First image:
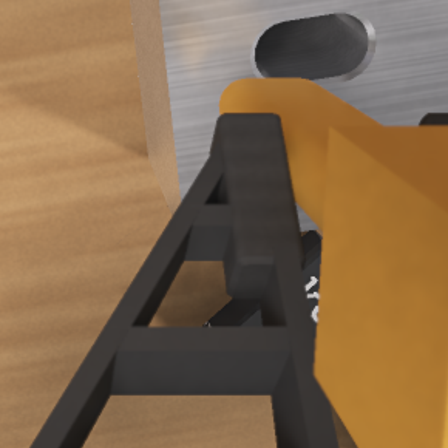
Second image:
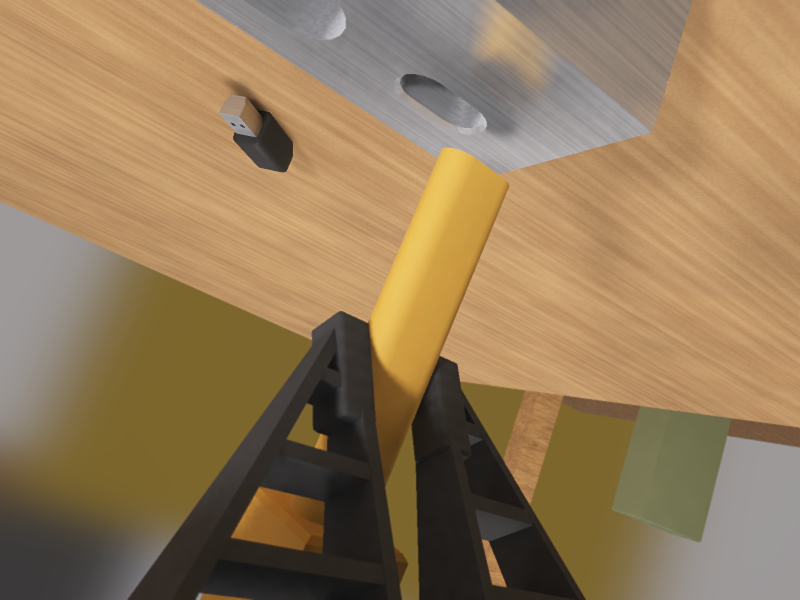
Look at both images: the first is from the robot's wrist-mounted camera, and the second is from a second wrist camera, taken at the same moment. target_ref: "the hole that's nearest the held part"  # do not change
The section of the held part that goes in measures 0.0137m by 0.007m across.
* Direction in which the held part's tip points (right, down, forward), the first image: [0.00, -0.22, 0.98]
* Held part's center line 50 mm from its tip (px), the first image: (405, 215)
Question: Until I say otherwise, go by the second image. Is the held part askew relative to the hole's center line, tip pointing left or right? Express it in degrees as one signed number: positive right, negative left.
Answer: 2
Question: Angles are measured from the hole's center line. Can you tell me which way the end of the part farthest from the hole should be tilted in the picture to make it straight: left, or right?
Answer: Right
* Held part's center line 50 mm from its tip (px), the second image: (352, 463)
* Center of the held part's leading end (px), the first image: (272, 105)
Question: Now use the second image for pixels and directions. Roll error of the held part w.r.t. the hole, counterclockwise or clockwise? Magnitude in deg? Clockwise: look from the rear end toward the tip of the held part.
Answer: Clockwise, 9 deg
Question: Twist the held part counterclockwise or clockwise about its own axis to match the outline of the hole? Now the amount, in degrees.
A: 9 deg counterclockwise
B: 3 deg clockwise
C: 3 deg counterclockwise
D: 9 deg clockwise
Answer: A
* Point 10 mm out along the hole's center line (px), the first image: (336, 71)
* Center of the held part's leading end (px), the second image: (475, 168)
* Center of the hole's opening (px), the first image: (313, 50)
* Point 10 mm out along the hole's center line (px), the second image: (420, 159)
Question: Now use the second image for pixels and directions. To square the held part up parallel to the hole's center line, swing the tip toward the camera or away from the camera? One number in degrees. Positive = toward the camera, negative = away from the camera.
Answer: -8
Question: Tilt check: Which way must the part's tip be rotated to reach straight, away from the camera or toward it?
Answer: The tip must be rotated 8° away from the camera.
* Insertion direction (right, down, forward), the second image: [0.34, -0.92, 0.22]
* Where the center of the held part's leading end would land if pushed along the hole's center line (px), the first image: (256, 86)
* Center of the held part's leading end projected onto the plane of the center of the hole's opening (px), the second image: (491, 125)
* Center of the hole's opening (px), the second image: (440, 105)
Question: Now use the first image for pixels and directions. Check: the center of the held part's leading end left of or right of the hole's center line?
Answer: Left
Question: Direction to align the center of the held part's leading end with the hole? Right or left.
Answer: Right
